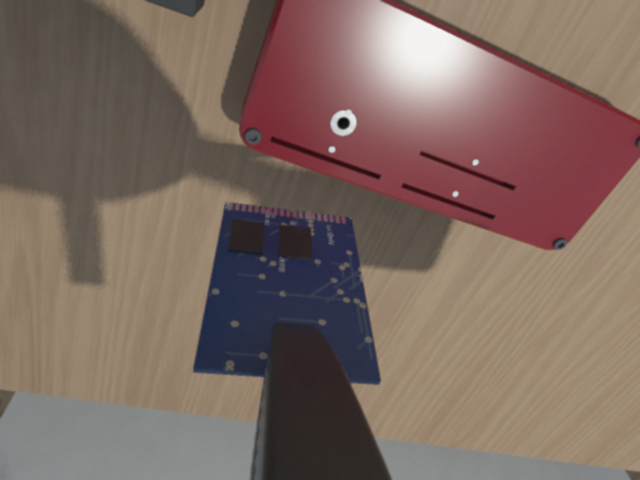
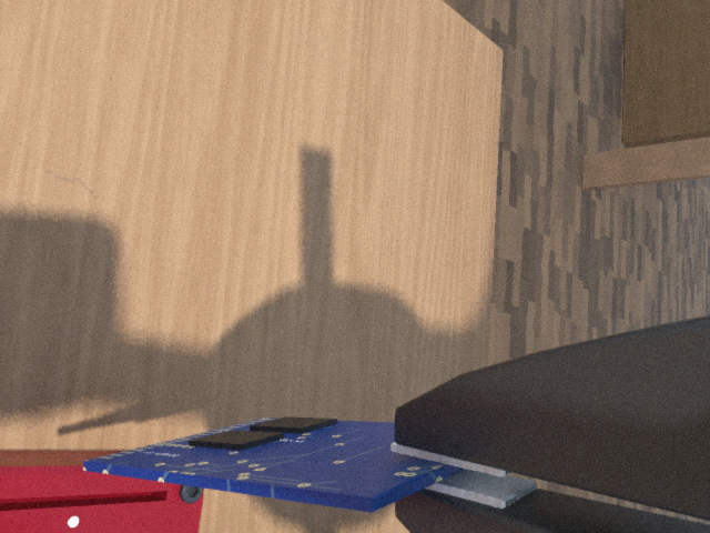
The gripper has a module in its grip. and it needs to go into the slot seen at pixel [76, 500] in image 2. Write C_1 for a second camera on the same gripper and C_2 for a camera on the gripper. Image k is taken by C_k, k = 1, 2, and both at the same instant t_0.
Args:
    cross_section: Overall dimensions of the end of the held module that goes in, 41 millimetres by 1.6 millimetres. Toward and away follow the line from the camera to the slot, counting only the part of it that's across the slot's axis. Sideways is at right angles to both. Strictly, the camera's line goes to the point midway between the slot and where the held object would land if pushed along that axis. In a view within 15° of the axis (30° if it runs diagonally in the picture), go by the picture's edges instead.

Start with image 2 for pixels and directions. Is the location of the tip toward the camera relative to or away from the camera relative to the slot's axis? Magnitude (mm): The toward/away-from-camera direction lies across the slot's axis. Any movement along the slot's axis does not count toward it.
5.3 mm away

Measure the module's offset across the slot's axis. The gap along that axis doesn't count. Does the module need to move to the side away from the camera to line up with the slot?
No

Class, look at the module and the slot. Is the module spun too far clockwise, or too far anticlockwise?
anticlockwise

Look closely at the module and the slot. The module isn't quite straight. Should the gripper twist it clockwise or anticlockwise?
clockwise
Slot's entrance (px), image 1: (327, 158)
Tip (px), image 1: (289, 211)
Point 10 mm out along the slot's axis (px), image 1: (330, 171)
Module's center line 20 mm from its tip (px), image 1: (289, 251)
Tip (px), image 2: (184, 440)
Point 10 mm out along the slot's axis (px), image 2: (102, 511)
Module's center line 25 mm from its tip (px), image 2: (275, 447)
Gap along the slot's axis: 18.7 mm
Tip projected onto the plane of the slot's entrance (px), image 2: (131, 428)
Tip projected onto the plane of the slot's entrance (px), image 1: (287, 184)
